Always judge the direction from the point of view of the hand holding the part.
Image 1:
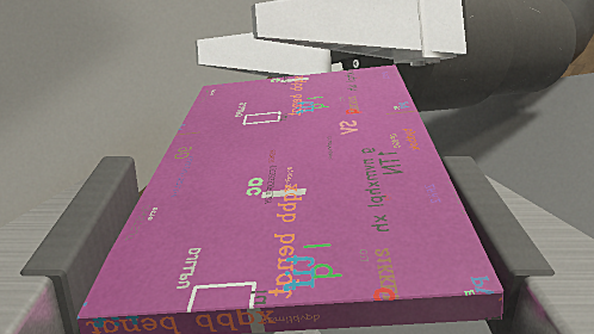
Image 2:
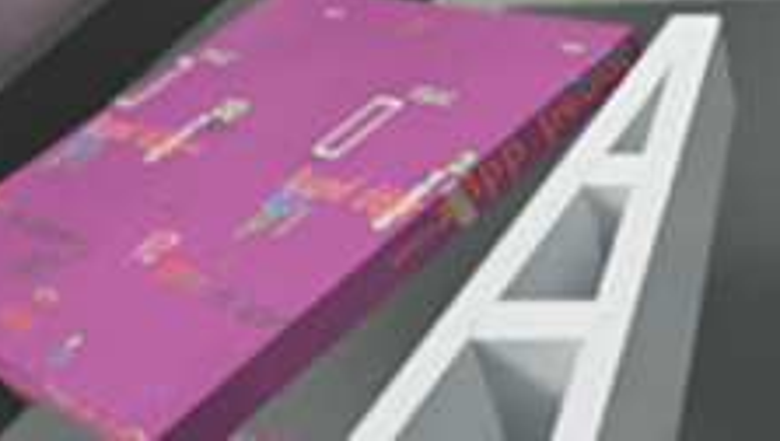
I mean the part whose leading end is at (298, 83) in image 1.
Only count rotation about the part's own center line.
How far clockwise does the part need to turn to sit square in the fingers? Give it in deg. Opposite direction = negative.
+7.8

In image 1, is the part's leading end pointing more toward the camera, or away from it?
Away
